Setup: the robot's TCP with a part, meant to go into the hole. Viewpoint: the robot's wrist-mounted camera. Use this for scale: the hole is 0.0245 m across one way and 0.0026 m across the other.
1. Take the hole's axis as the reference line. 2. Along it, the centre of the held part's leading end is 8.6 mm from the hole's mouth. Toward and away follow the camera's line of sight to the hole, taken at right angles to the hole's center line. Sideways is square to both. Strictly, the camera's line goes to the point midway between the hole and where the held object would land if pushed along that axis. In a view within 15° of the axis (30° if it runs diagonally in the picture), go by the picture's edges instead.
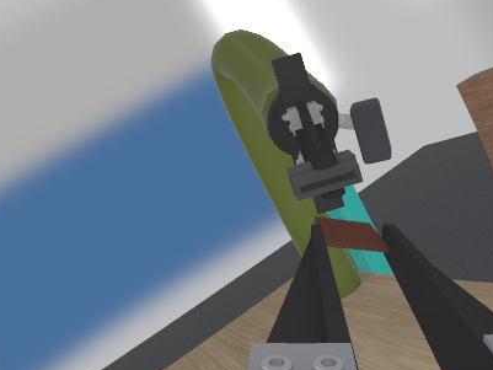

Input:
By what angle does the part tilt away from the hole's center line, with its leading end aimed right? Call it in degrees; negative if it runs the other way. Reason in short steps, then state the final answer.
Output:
Leading end at (342, 222)
30 mm back along its center line: (355, 245)
If it were straight, that would be at (352, 246)
The difference has a component of 3.1 px right
At about 2.78 px/mm, that's 3.1 / 2.78 = 1.1 mm
Its back end leans asin(1.1 / 30) = 2° that way, so its leading end points left
Answer: -2

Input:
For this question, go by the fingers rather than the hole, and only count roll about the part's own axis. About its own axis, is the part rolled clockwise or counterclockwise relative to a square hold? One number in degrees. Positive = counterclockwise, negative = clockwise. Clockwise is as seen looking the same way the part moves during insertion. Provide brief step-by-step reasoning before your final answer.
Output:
Across its leading end, its midline runs from (314, 218) to (369, 225)
Square in the fingers, that would run from (314, 222) to (369, 221)
So it's rolled about 8° clockwise
Answer: -8

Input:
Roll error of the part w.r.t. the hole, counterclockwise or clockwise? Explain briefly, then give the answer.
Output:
Across its leading end, its midline runs from (314, 218) to (369, 225)
Matched to the hole, that would run from (315, 230) to (368, 213)
So it's rolled about 25° clockwise
Answer: Clockwise

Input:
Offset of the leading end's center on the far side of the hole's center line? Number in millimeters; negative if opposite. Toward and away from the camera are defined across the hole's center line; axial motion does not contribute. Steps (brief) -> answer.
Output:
Leading end at (342, 222), hole at (328, 182)
Gap along the axis ≈ 8.6 mm
Pushed straight in, it lands at (339, 216)
Its miss has a component of 35.4 px to the far side
Scale that way ≈ 2.19 px/mm
Offset = 35.4 / 2.19 = 16.2 mm
Answer: 16.2

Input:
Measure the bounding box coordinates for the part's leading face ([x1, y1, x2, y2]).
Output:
[314, 216, 369, 227]

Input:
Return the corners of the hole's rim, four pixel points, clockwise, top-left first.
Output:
(300, 187), (354, 171), (355, 177), (302, 193)

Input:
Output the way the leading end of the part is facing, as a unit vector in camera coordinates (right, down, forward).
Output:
[-0.06, -0.25, 0.97]

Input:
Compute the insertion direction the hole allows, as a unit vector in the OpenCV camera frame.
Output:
[-0.02, -0.26, 0.96]
